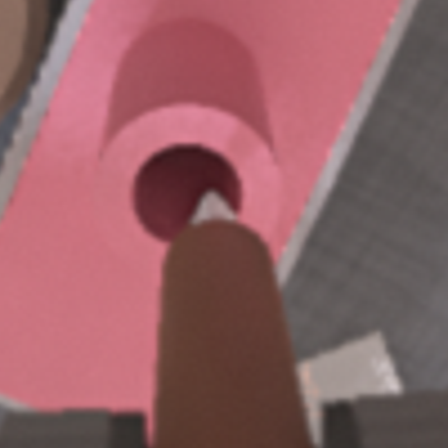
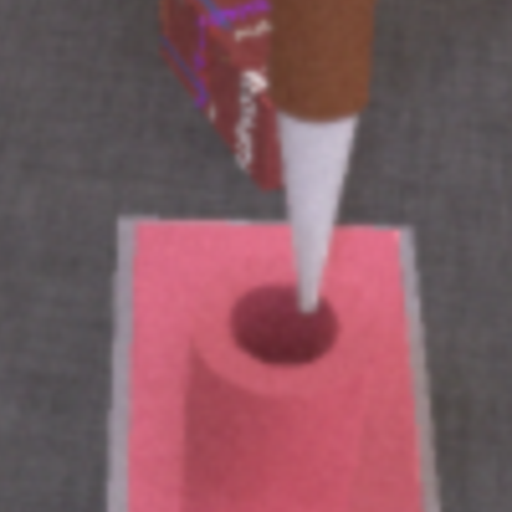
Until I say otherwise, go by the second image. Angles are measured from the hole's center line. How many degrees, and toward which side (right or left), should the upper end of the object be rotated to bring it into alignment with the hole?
3.2° to the right

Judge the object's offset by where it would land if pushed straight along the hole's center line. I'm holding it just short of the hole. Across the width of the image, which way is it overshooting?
To the right.

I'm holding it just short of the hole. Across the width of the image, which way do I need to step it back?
To the left.

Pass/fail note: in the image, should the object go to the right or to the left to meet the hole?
To the left

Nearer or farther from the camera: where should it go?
nearer

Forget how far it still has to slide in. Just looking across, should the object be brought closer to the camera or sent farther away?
closer

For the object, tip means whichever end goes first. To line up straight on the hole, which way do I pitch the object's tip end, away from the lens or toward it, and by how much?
Away from the lens, 6.0°
